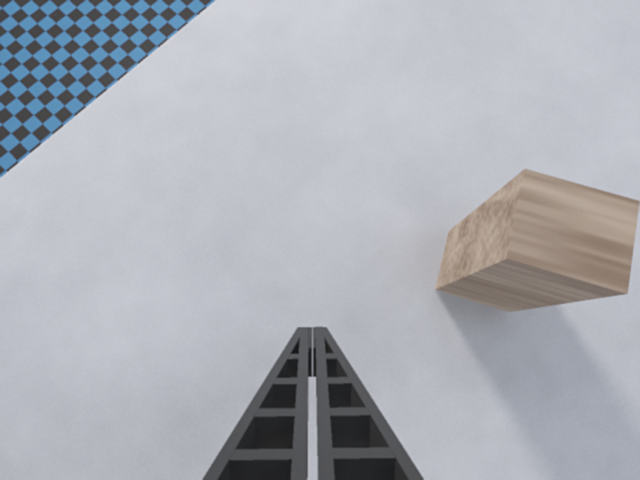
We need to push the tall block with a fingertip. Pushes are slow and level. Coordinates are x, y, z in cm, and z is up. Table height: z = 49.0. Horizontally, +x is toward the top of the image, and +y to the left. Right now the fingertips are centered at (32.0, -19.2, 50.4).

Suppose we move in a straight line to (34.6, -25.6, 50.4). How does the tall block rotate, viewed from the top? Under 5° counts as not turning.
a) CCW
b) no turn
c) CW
b

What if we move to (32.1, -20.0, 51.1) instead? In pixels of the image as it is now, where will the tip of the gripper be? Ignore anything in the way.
(335, 337)

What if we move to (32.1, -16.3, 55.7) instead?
(194, 334)
